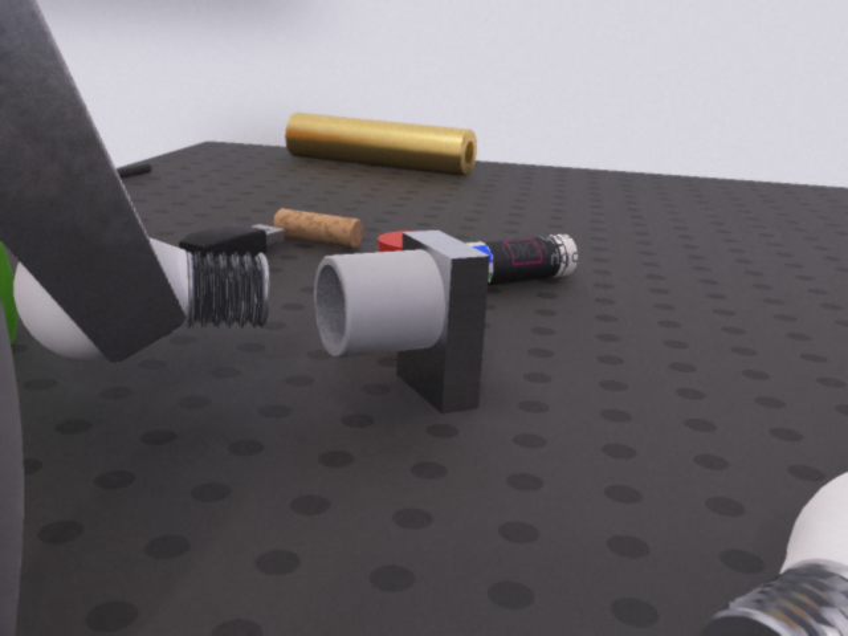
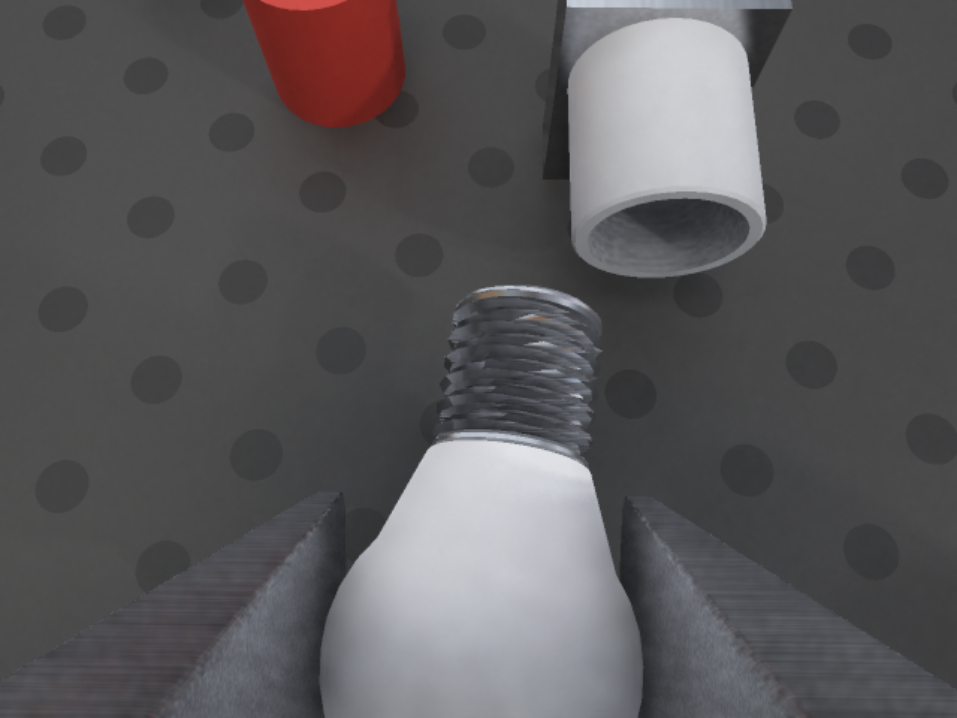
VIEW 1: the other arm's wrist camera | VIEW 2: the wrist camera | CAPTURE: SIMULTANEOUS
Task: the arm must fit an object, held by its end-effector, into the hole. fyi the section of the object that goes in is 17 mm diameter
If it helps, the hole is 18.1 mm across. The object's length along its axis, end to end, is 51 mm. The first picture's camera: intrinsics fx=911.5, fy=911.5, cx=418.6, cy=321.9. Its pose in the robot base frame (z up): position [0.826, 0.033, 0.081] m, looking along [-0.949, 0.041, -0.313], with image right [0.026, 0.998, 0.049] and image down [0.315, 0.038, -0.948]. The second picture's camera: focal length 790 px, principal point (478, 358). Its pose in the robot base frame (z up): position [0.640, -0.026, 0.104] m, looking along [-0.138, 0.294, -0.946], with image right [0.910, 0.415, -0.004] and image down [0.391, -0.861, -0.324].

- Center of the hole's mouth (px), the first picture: (330, 307)
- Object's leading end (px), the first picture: (264, 290)
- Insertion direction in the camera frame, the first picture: [0.90, -0.09, 0.42]
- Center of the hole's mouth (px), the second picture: (666, 239)
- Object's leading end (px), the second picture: (528, 317)
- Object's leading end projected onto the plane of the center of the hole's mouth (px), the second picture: (528, 237)
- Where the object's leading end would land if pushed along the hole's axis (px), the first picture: (306, 286)

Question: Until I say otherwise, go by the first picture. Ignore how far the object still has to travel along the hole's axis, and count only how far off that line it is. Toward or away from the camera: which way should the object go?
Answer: Toward the camera

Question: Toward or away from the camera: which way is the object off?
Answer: Away from the camera

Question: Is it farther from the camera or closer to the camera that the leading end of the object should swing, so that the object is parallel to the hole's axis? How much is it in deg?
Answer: 7 degrees farther

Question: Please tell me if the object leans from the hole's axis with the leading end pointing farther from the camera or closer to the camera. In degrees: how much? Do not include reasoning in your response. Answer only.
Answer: 7 degrees closer

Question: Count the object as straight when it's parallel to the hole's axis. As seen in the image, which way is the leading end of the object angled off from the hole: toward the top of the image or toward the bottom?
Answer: bottom

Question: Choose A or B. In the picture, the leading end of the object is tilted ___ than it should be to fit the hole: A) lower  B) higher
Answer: A
